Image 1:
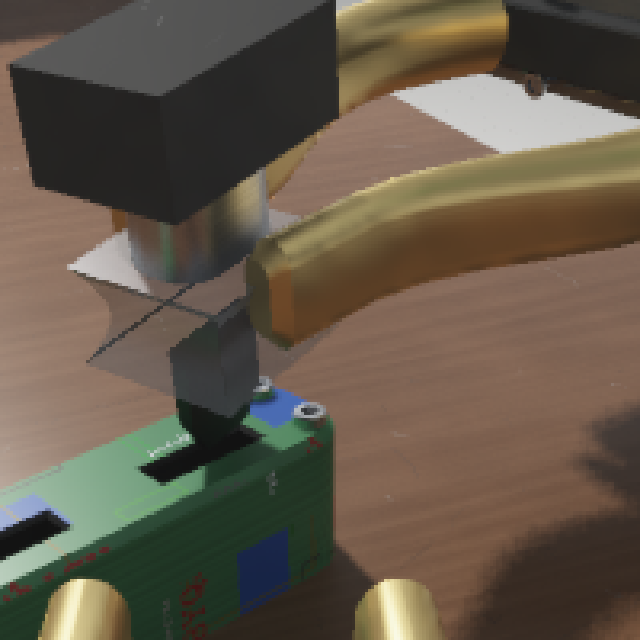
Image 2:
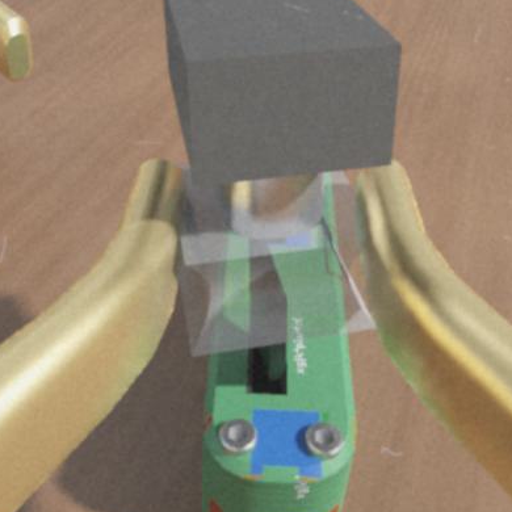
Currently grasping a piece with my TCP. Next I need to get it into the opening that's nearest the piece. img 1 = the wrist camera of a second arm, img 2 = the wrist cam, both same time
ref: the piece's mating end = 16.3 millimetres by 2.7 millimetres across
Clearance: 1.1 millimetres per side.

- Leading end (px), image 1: [224, 431]
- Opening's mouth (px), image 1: [202, 452]
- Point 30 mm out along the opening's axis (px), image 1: [187, 262]
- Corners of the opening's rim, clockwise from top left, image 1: [143, 468], [238, 425], [259, 436], [163, 481]
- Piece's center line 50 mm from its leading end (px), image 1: [184, 104]
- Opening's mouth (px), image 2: [267, 344]
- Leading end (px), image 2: [267, 357]
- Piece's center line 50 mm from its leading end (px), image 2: [265, 73]
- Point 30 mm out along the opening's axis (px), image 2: [279, 207]
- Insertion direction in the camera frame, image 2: [-0.06, 0.82, 0.57]
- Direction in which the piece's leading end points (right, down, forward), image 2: [0.00, 0.88, 0.47]
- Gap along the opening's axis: 2 mm
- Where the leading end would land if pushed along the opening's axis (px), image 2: [266, 365]
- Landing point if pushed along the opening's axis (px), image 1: [225, 442]
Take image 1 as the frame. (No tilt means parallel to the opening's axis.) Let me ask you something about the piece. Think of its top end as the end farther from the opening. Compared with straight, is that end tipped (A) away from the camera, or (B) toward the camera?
B
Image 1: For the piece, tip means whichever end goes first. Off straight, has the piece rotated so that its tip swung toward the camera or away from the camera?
Away from the camera
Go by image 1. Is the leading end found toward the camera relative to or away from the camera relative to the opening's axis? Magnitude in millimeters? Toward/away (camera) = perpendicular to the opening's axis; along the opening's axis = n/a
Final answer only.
Away, 3 mm
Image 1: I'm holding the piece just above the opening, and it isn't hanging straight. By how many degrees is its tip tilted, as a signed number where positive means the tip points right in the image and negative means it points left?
3°
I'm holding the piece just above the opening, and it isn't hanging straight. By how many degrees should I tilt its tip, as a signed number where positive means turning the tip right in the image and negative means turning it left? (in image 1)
-3°
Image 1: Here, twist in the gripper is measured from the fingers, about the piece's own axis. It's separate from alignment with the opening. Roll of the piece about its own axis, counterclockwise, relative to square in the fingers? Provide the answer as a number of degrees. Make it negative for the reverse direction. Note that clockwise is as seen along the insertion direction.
12
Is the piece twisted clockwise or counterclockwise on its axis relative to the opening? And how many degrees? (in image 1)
Counterclockwise, 12°
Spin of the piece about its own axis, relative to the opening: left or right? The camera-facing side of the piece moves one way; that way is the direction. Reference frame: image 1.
Right
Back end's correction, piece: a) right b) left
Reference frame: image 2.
a
